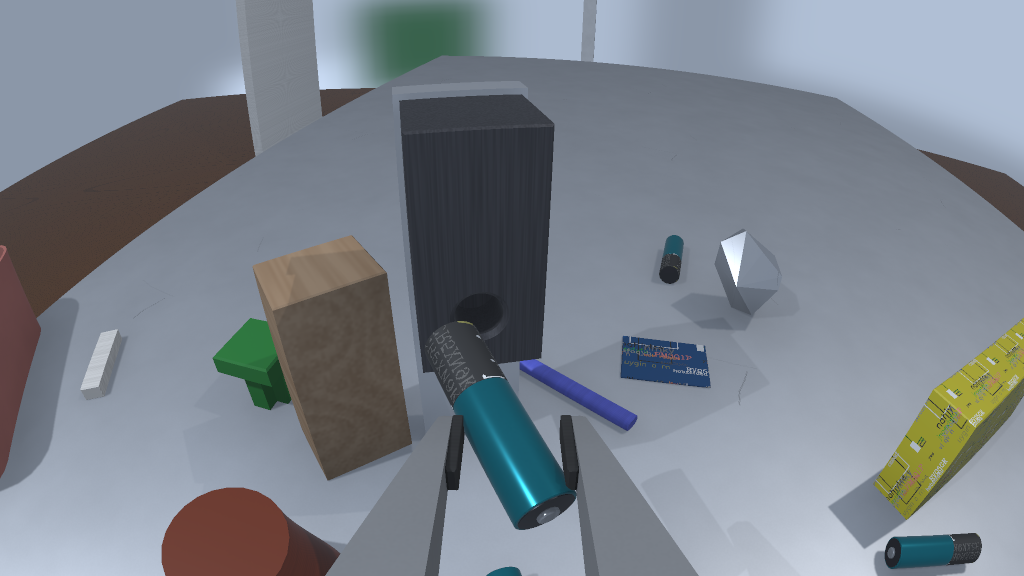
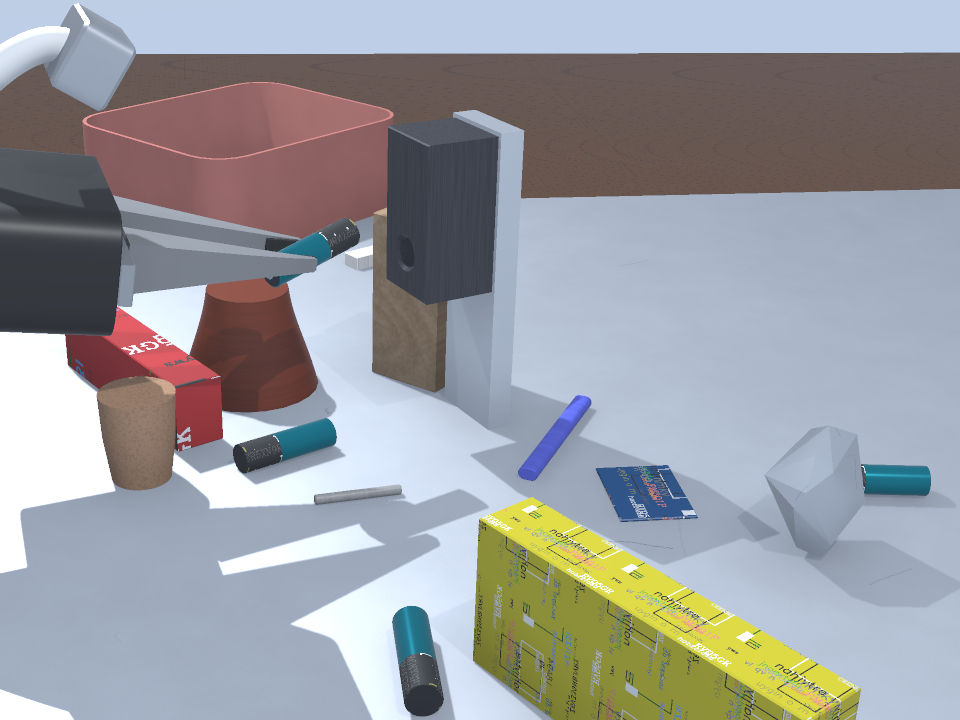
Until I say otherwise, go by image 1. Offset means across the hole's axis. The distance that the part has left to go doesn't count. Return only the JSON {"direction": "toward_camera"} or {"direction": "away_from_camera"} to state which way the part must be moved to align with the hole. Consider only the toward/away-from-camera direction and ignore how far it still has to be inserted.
{"direction": "away_from_camera"}
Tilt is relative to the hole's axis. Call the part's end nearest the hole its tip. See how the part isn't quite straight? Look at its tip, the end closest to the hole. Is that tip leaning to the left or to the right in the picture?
Left
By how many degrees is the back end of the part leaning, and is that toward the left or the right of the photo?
13°, toward the right.
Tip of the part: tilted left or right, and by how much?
Left by 13°
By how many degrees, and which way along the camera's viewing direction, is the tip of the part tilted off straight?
13° toward the camera
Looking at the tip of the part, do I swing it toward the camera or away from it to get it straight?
Away
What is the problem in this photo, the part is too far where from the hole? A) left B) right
A
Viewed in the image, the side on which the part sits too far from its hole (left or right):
Left
